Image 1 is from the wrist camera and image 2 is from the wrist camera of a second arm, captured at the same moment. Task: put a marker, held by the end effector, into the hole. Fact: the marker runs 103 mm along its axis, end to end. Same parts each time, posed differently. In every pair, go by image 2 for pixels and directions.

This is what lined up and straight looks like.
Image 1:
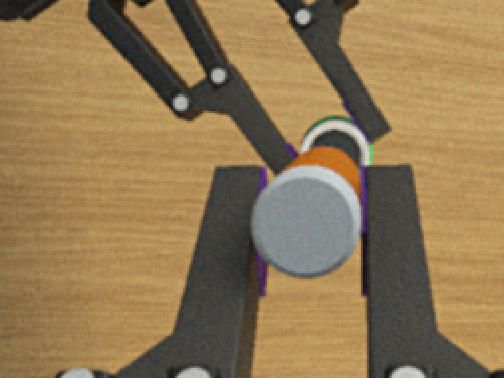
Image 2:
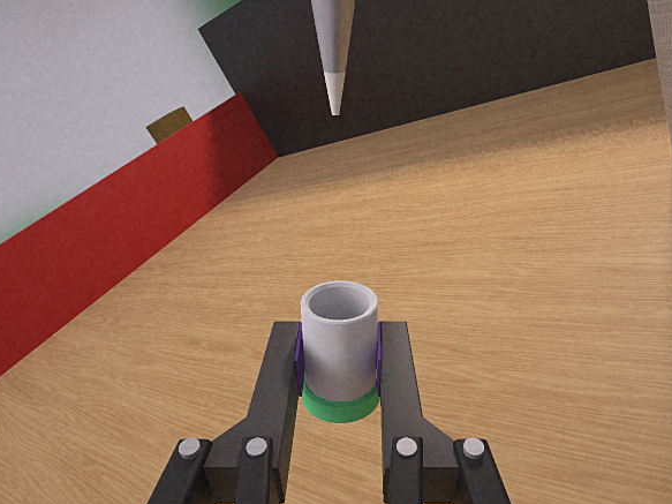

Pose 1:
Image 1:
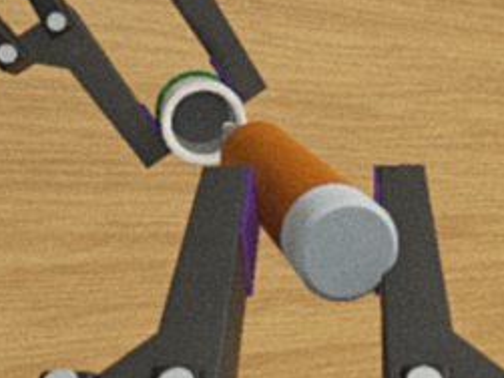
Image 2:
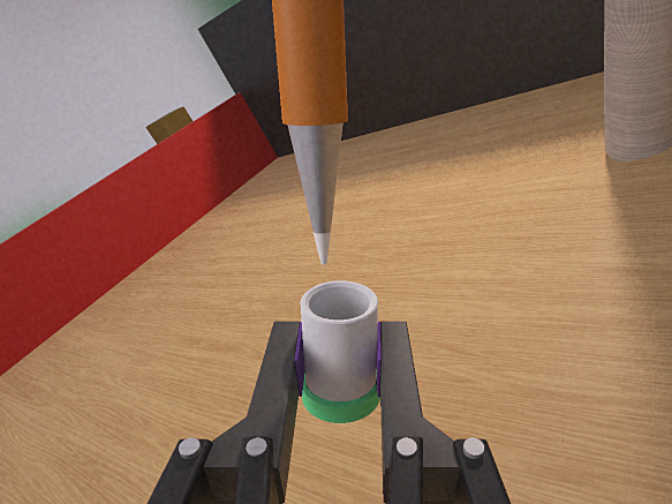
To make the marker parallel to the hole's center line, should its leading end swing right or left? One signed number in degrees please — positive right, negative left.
-1
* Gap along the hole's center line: 10.3 mm

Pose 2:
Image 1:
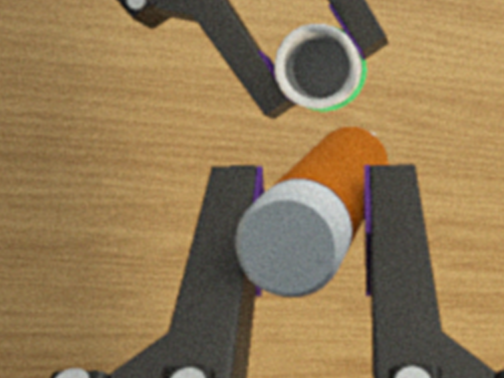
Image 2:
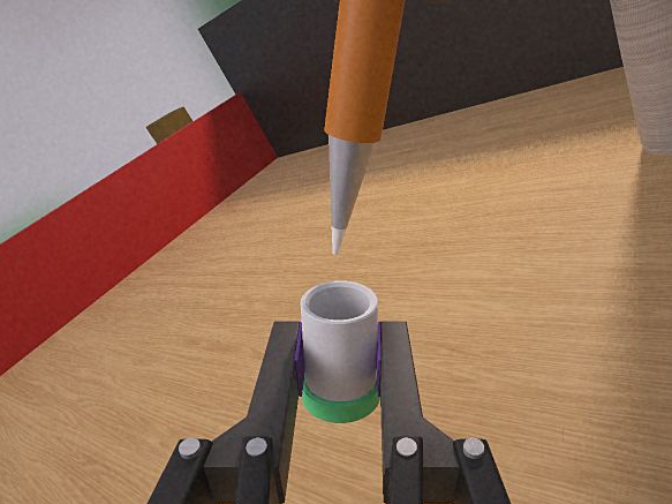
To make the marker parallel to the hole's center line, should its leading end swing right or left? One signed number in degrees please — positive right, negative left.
+9
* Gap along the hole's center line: 2.6 mm

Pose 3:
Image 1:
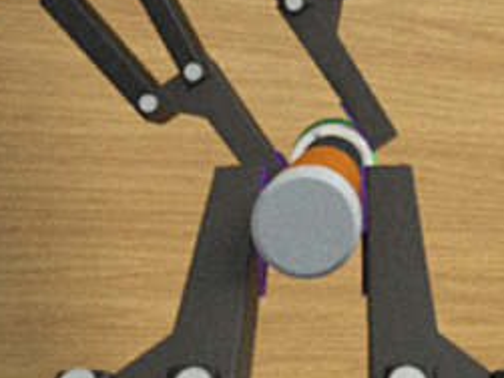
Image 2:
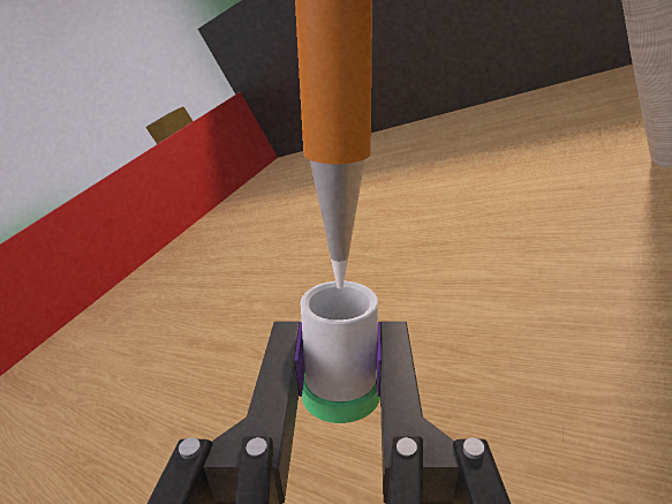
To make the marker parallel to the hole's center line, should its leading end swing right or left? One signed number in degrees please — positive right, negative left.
0
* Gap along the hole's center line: 4.3 mm

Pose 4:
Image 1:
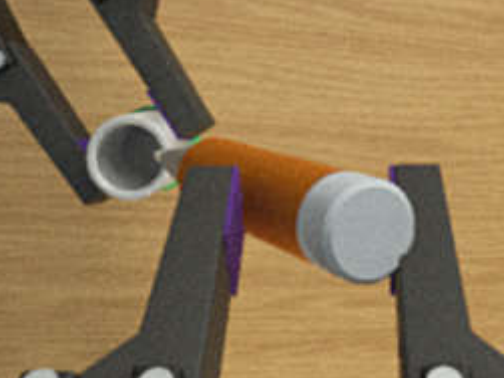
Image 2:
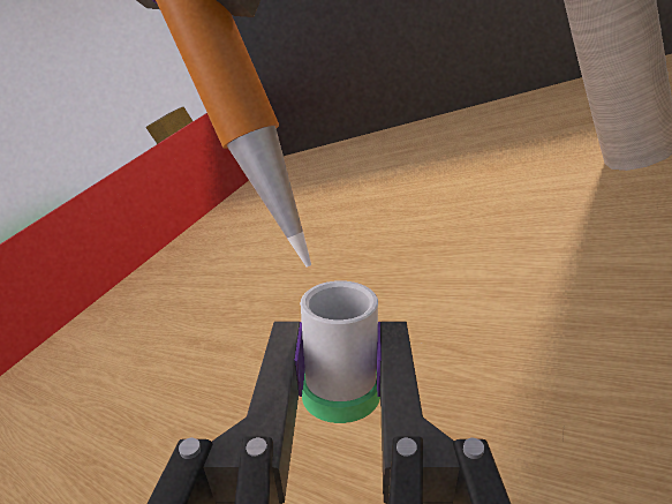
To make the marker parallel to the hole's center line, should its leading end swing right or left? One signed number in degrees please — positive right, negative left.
-21
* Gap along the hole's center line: 8.8 mm

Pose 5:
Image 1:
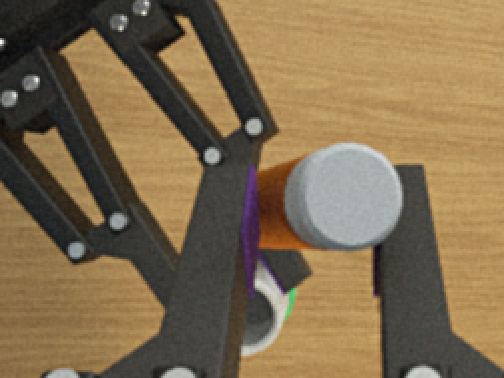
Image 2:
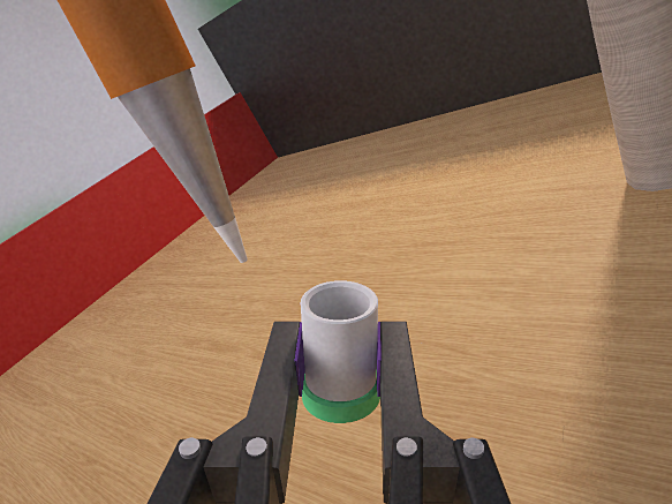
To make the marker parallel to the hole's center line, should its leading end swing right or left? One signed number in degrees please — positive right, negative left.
-19
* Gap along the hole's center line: 26.9 mm
